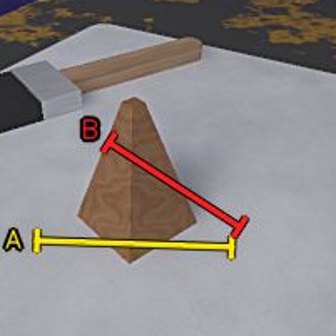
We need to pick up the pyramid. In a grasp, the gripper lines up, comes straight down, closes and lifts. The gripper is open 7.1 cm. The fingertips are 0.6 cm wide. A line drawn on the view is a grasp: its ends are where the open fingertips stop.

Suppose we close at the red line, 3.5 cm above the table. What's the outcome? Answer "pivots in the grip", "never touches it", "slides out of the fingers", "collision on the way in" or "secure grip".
secure grip
